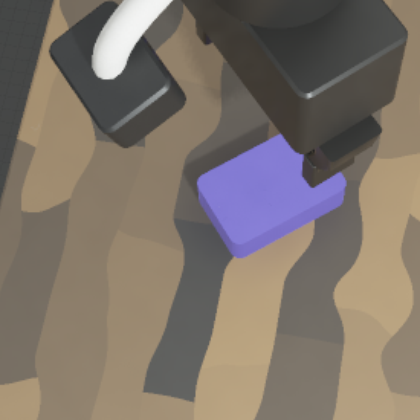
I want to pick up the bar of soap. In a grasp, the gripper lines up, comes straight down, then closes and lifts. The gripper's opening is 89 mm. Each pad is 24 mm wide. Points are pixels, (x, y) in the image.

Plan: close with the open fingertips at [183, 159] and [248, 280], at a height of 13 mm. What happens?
It's held firmly, and lifts cleanly.
